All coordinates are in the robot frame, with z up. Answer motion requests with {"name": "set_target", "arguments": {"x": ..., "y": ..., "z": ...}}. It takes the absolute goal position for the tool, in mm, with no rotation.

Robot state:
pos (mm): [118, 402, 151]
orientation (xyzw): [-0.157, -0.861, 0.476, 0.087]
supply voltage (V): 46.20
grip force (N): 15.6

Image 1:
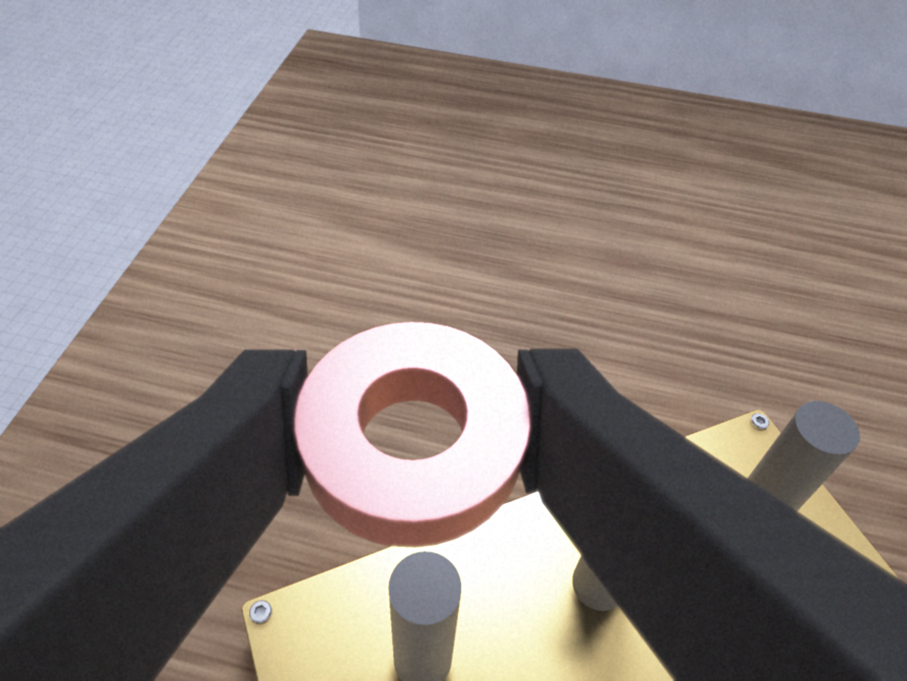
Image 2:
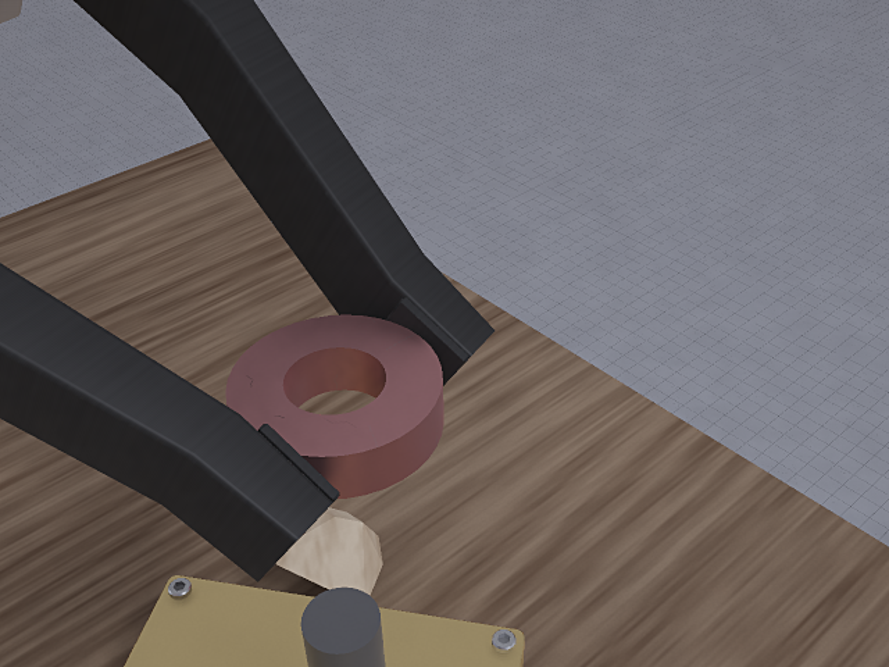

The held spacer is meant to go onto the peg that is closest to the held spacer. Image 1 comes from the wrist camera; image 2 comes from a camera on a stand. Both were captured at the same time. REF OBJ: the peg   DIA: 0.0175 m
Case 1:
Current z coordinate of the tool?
151 mm

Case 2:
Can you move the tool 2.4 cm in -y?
{"name": "set_target", "arguments": {"x": 118, "y": 378, "z": 151}}

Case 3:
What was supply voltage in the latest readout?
46.20 V
